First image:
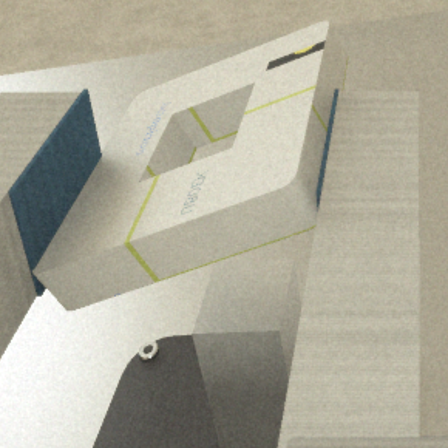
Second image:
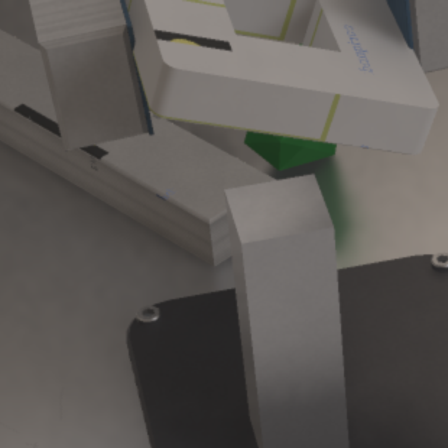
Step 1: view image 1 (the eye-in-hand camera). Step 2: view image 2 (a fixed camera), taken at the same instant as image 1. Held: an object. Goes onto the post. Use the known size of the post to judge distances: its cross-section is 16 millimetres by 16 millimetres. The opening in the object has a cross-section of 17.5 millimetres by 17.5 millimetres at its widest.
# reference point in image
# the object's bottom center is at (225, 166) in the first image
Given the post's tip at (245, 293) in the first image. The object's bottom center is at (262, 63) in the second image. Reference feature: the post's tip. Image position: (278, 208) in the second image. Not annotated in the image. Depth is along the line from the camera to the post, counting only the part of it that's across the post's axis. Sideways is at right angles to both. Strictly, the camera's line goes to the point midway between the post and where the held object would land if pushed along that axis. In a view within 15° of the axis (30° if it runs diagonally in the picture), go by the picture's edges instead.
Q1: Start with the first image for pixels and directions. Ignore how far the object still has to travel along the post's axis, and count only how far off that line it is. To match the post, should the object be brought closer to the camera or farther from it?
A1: Closer
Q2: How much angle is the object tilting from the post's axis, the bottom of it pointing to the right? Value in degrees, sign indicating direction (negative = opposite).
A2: 19.4
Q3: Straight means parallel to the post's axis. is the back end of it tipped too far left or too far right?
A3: left
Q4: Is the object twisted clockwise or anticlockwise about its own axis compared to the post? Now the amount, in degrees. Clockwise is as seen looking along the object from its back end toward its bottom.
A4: 0.0°
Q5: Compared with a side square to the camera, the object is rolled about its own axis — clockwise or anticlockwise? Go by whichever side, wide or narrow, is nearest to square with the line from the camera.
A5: Clockwise
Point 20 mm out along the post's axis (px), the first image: (229, 214)
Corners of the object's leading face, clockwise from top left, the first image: (159, 125), (349, 52), (323, 227), (61, 316)
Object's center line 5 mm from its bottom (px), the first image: (211, 145)
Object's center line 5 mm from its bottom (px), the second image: (271, 36)
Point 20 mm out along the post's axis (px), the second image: (269, 110)
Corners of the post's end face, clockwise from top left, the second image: (224, 189), (314, 174), (334, 227), (241, 243)
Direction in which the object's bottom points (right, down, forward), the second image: [-0.30, 0.76, 0.58]
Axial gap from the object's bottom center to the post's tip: 29.9 mm
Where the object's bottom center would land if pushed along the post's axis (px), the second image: (276, 212)
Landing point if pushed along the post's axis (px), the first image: (249, 289)
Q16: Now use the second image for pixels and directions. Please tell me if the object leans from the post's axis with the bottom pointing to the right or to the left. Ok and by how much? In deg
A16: 20.3° left
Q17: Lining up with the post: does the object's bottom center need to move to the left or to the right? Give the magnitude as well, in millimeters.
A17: 0.4 mm right
